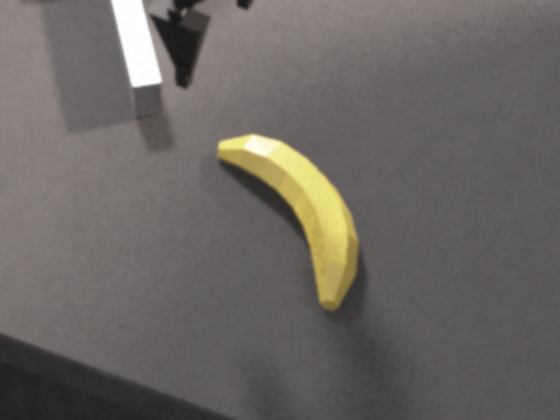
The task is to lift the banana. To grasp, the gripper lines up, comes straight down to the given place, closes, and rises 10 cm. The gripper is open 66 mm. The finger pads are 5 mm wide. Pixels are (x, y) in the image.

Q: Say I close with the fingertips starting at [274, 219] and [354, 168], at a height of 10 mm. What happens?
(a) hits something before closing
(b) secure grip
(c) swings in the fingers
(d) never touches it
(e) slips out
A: b
